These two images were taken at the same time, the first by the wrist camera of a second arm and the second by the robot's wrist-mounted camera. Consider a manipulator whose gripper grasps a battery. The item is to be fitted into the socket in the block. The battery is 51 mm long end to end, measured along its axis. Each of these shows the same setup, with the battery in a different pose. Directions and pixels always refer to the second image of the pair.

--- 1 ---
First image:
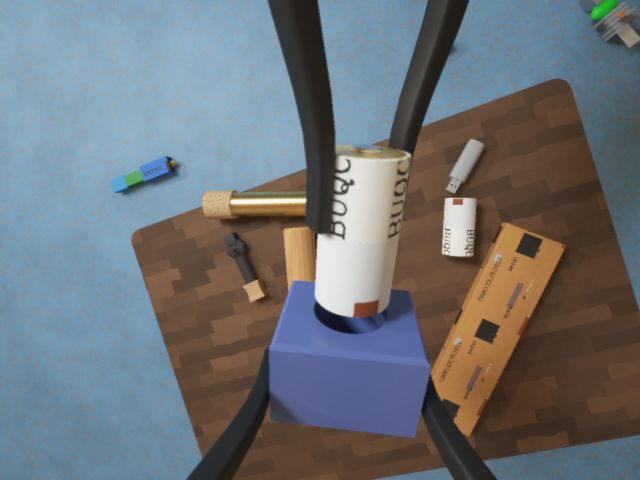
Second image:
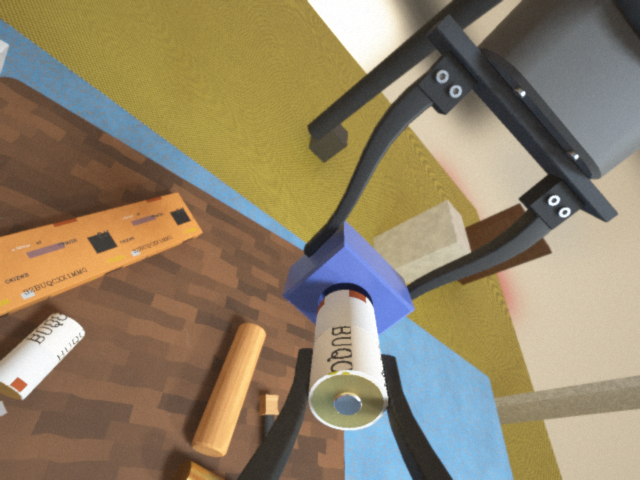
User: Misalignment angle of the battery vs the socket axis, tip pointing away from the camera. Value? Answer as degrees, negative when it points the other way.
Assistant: 0
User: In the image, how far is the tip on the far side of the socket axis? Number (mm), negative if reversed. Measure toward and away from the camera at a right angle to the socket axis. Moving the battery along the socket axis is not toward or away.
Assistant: 0.0
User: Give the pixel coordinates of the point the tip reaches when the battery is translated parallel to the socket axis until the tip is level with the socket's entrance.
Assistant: [345, 306]
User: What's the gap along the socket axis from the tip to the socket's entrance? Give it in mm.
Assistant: 6.2 mm

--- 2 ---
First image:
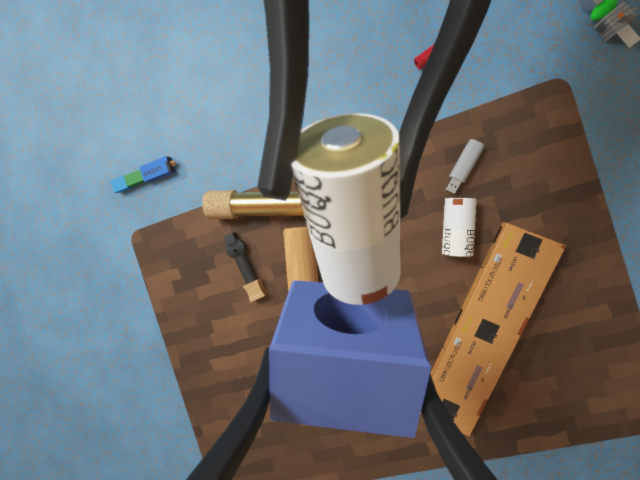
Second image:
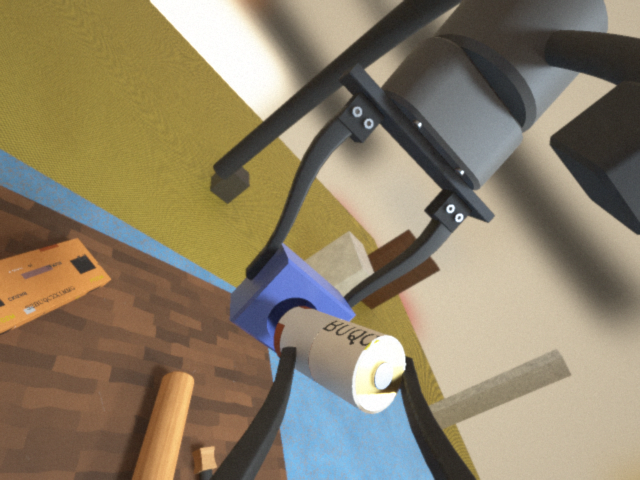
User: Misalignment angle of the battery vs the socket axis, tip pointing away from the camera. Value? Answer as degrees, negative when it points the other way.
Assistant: 4
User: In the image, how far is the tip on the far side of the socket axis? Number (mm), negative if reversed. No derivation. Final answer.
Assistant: -2.6
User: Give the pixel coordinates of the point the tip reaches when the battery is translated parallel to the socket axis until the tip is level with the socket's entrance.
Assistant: [292, 317]
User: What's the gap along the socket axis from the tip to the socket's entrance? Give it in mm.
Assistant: 16.8 mm

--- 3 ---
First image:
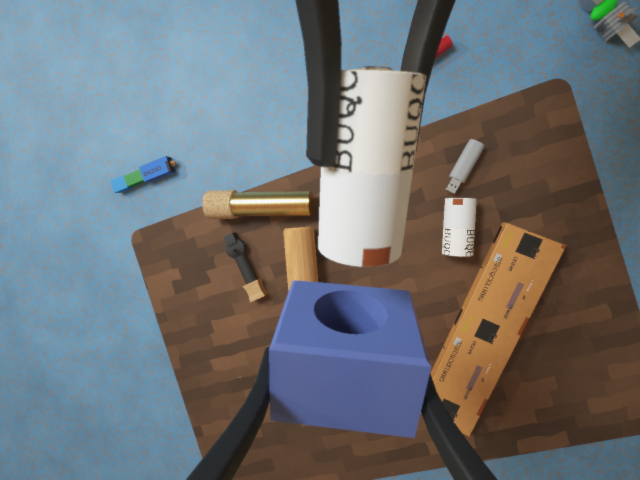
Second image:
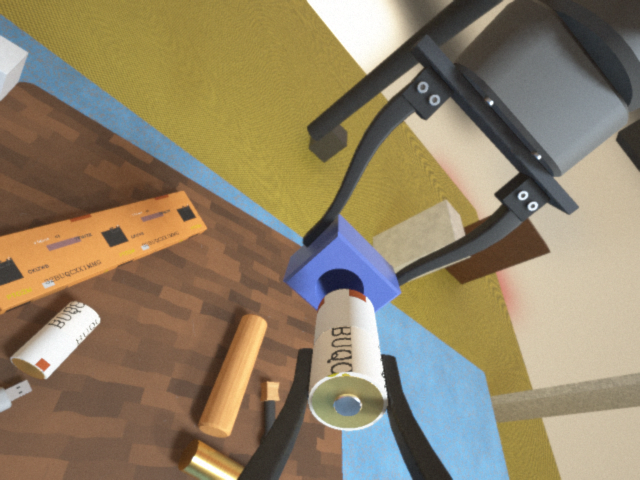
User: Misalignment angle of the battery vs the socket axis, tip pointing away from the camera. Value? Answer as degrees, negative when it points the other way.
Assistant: -1
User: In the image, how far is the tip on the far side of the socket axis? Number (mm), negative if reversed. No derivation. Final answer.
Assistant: -3.6
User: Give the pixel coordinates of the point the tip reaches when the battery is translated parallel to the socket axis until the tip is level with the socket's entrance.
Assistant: [344, 284]
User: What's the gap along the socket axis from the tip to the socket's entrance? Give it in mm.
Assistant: 26.6 mm

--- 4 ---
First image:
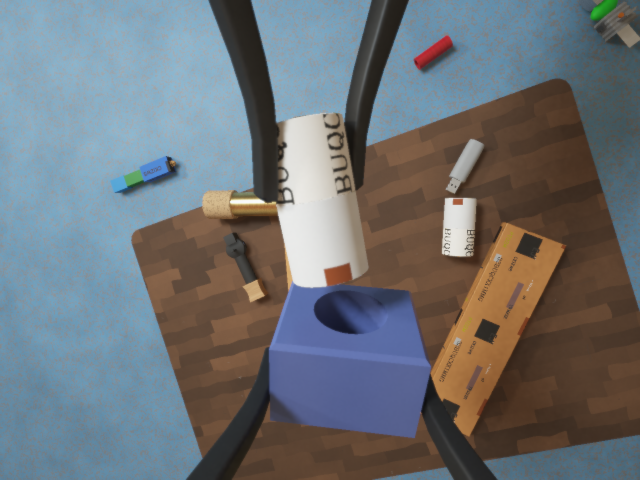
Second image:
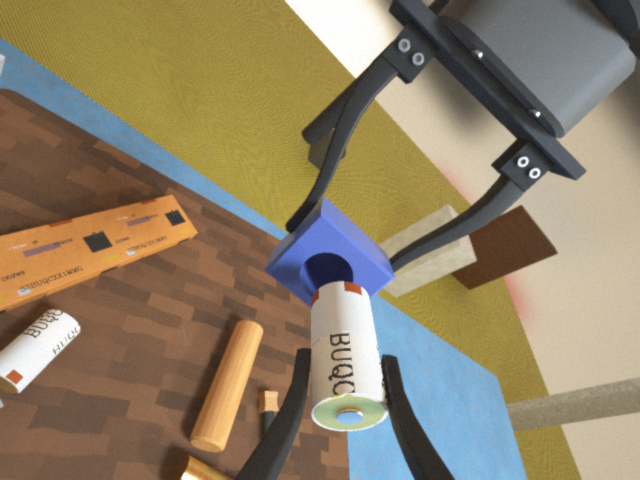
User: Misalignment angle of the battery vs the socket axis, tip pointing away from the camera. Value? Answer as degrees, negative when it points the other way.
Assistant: -18
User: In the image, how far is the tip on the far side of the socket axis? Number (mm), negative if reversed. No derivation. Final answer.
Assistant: 4.4
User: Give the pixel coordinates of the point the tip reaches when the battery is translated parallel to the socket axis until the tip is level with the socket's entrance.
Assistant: [339, 286]
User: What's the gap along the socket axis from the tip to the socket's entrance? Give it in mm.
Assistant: 14.9 mm

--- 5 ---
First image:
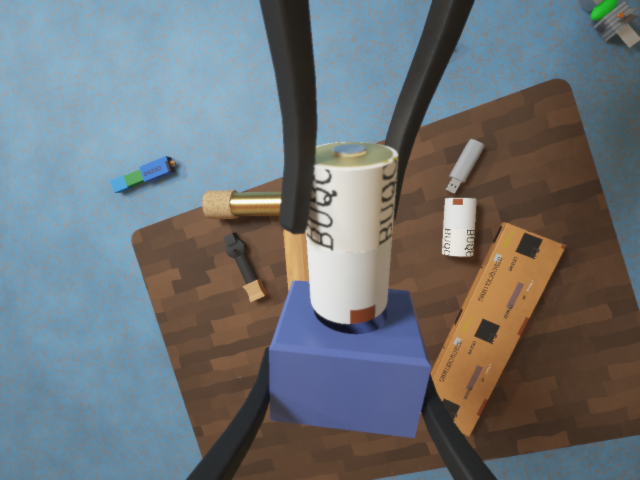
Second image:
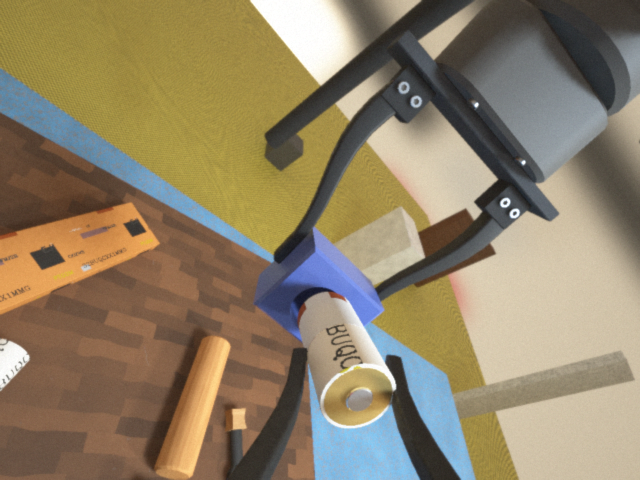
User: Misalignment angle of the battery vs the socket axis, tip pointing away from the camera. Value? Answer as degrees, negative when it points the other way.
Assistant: 1
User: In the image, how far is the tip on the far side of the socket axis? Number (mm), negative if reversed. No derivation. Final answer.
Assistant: -1.0
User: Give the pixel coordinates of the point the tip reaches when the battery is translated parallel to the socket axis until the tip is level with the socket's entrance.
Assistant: [323, 308]
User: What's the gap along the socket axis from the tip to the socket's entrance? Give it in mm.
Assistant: 7.2 mm
